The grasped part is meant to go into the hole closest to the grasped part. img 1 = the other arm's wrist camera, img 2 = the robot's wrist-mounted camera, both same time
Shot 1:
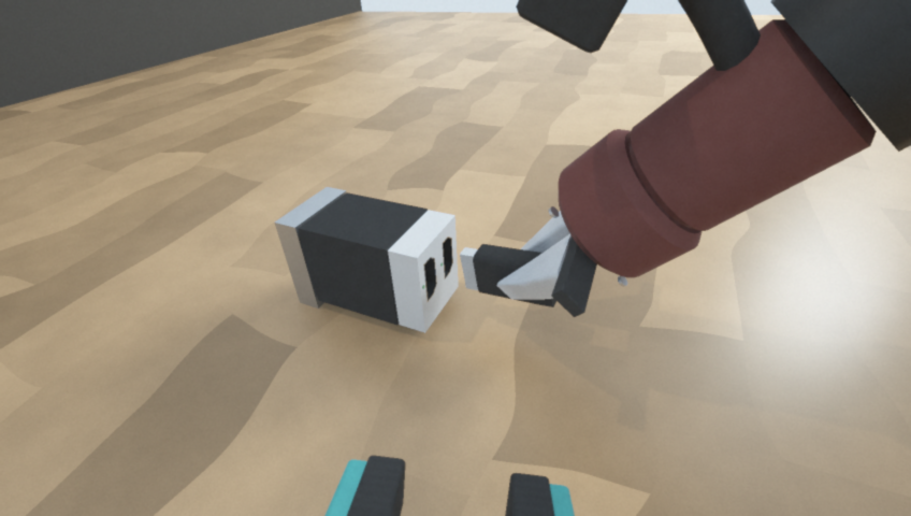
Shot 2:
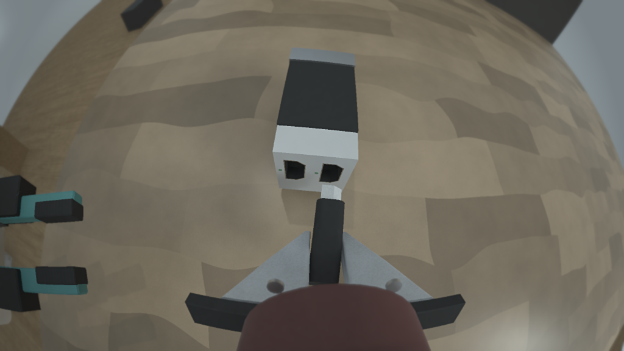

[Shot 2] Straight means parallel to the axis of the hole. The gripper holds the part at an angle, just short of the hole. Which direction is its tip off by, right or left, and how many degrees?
Right, 2 degrees
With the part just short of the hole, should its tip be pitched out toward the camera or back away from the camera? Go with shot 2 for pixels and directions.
Out toward the camera
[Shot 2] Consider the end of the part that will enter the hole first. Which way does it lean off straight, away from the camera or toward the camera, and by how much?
Away from the camera, 7°
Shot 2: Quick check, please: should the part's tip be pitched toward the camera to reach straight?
Yes
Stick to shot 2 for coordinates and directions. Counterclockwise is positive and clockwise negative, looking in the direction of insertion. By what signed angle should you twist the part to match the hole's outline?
-3°
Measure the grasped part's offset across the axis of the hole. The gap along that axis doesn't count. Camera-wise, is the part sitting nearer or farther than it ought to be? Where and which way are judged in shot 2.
farther
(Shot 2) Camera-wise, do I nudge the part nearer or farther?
nearer
